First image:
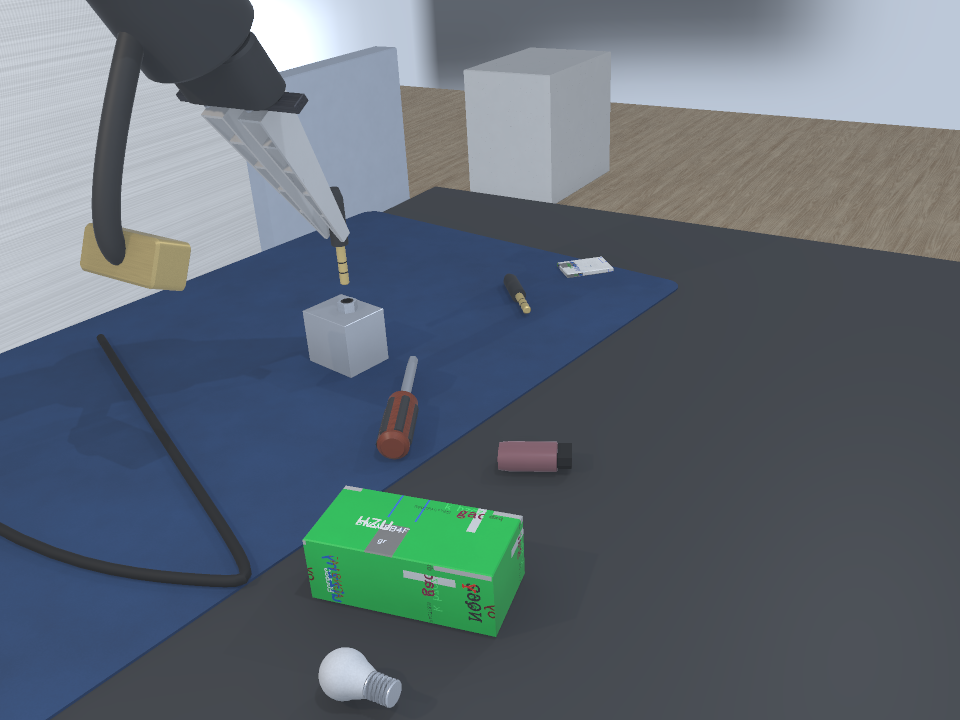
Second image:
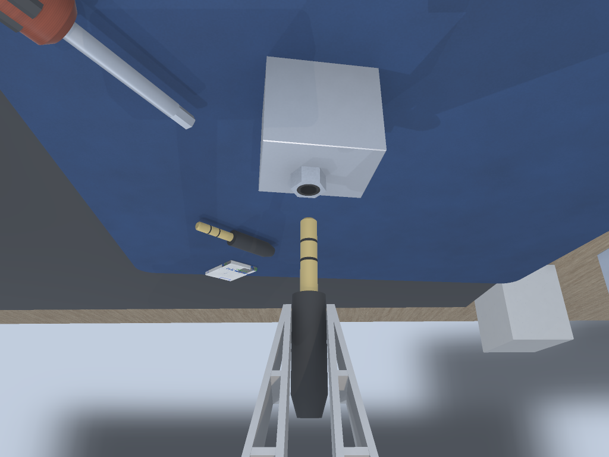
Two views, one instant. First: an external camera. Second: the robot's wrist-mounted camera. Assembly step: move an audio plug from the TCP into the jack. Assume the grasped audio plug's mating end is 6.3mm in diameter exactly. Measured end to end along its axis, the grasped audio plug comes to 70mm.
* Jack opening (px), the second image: x=308, y=190
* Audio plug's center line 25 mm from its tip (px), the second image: x=308, y=282
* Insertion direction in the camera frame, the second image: [0.00, -0.91, 0.42]
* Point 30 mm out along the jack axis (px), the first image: x=342, y=261
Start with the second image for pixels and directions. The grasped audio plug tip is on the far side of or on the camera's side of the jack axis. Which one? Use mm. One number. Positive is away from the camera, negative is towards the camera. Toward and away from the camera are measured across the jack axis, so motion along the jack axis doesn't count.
0
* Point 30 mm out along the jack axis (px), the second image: x=308, y=261
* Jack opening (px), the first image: x=347, y=300
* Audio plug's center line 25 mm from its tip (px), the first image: x=340, y=250
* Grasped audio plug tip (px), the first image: x=345, y=283
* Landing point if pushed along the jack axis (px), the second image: x=308, y=190
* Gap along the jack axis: 13 mm
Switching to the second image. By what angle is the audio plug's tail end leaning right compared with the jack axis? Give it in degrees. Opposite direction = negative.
0
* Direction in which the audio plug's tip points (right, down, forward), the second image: [0.00, -0.91, 0.42]
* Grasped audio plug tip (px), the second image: x=308, y=219
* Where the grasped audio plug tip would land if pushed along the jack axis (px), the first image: x=347, y=300
